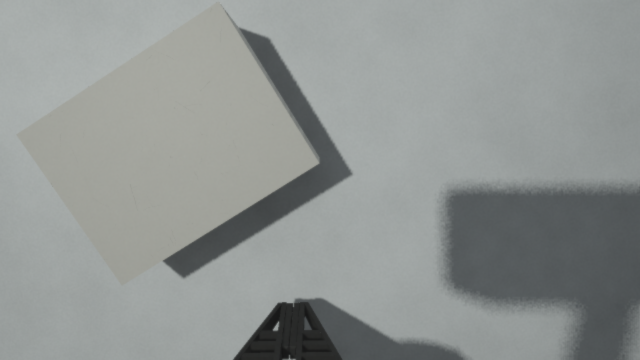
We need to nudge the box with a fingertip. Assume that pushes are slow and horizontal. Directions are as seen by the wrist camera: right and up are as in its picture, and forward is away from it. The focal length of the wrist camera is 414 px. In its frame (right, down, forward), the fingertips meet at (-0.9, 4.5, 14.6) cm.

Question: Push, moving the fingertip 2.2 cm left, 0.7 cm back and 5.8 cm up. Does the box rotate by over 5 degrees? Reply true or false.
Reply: true

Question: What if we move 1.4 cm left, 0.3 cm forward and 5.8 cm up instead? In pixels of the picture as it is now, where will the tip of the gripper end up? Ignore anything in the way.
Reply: (253, 145)

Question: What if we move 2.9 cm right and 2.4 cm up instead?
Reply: (376, 241)
